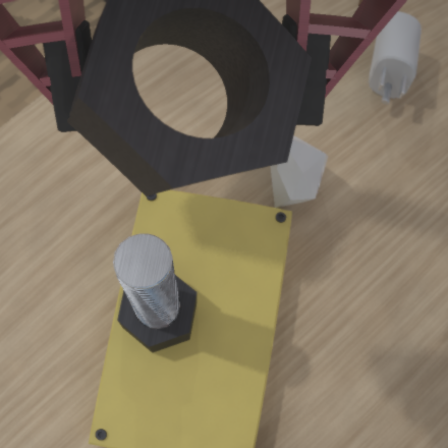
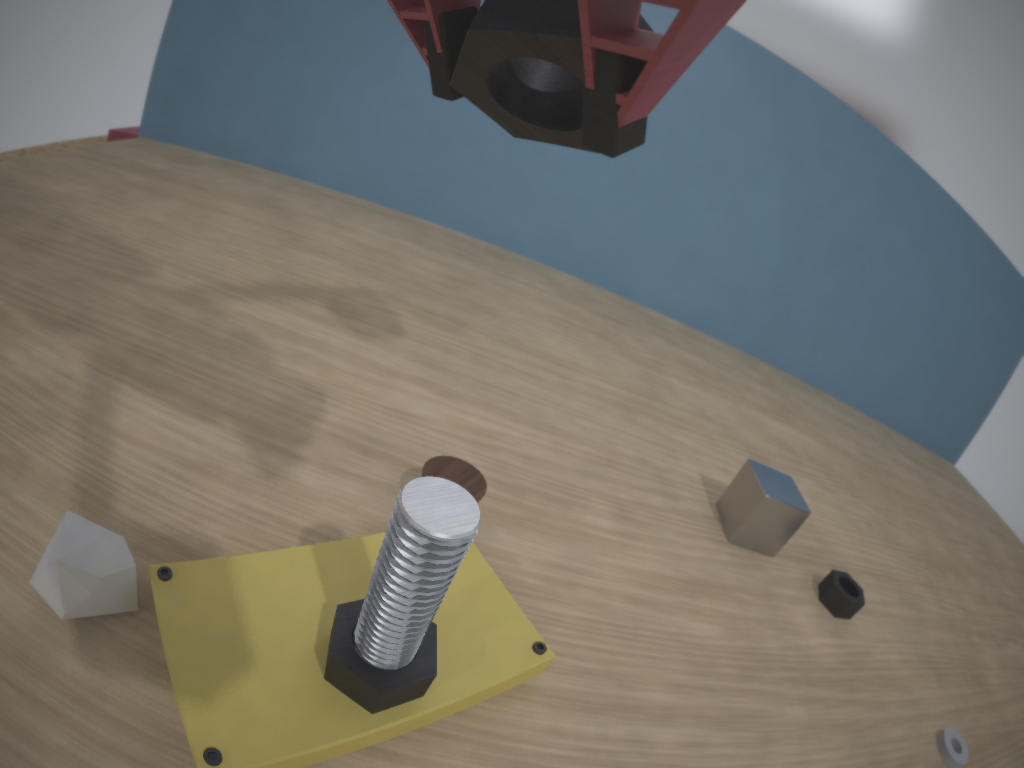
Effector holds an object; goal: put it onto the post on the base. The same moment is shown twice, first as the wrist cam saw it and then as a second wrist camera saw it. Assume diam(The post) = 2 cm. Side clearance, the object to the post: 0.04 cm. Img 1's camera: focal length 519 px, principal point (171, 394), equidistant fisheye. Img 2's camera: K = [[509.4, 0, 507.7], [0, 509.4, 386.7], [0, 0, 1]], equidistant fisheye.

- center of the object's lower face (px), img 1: (171, 98)
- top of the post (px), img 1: (142, 260)
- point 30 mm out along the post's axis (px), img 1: (130, 223)
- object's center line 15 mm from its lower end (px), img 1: (199, 74)
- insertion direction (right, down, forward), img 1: [0.05, 0.08, 1.00]
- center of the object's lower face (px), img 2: (541, 96)
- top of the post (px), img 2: (441, 504)
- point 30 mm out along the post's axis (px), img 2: (487, 393)
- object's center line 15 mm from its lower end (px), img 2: (566, 40)
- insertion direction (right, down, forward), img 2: [-0.36, 0.82, 0.44]
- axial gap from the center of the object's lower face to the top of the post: 83.9 mm
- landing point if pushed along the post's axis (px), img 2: (402, 466)
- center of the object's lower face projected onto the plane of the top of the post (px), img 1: (184, 256)
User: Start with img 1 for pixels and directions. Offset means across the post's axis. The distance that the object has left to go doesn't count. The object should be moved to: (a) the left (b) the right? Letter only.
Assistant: a
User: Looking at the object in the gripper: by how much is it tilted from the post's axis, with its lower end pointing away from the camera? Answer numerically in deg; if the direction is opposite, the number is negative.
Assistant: 25.7
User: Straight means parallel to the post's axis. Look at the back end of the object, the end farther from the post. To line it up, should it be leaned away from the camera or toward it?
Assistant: Away
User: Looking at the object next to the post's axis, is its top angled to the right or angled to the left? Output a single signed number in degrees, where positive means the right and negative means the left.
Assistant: 14.3
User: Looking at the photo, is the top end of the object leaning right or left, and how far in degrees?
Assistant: Right, 14.3°
